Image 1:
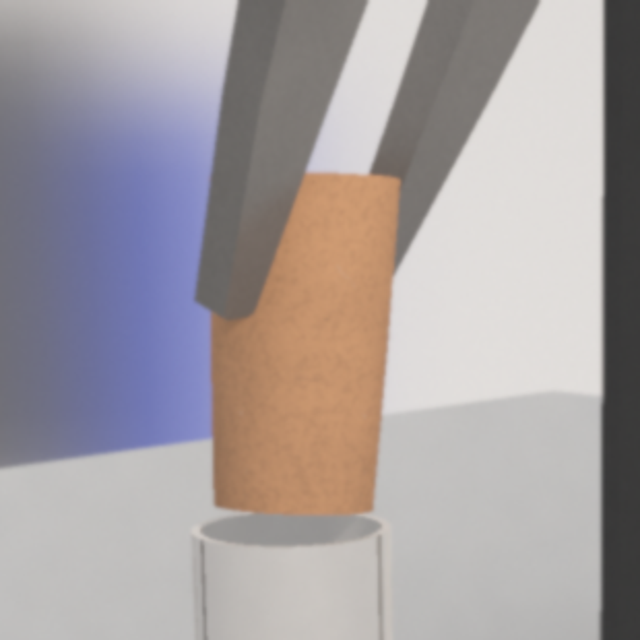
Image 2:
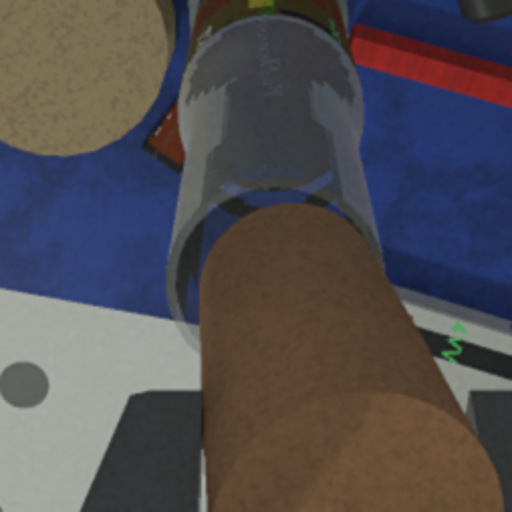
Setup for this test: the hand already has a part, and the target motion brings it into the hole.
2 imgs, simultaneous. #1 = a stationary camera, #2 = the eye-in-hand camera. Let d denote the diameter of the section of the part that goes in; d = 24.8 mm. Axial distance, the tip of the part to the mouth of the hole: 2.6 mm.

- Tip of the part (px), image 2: (289, 288)
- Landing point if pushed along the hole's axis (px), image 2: (288, 279)
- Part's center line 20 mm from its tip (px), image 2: (313, 373)
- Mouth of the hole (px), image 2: (275, 283)
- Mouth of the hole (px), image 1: (290, 527)
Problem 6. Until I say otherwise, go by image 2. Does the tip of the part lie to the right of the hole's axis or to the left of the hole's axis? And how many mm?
Right, 2 mm
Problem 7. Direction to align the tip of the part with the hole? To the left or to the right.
Left
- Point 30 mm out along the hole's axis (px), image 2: (279, 418)
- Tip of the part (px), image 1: (293, 507)
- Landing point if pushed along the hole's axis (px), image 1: (293, 525)
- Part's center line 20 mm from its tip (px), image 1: (298, 365)
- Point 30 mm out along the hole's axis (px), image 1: (284, 313)
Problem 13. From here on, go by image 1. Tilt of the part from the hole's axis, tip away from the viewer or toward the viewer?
Toward
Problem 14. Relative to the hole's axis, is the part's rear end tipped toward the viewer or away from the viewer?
Away
